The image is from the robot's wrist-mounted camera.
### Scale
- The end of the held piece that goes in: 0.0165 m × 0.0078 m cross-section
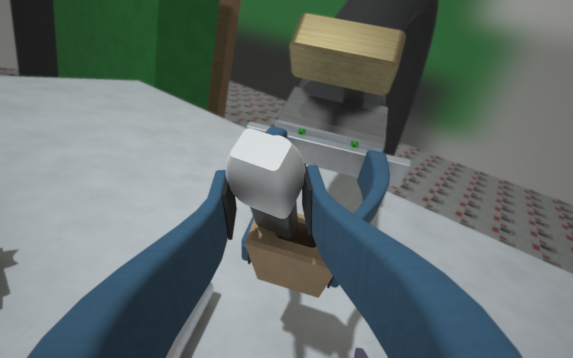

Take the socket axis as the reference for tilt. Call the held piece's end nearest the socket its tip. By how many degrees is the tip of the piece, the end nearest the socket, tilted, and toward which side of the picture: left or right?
3.8° to the right
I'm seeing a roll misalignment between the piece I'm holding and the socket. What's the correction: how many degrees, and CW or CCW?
7.8° CCW
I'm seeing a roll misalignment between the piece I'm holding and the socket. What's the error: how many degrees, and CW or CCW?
7.8° CW
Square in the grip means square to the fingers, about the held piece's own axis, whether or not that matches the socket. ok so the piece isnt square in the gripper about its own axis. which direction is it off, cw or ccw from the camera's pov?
cw
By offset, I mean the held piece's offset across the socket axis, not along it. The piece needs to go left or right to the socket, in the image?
Right
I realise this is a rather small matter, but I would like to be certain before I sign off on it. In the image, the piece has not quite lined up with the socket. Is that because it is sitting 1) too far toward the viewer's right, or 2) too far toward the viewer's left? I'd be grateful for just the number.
2
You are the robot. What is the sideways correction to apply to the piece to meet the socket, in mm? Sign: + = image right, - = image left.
+8.5 mm
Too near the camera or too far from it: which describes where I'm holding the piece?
Too far from it.
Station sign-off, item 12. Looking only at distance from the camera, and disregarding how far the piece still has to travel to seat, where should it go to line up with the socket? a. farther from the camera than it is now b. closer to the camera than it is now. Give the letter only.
b
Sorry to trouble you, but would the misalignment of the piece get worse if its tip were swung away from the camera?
No
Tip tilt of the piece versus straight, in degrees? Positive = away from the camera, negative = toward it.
-2.3°
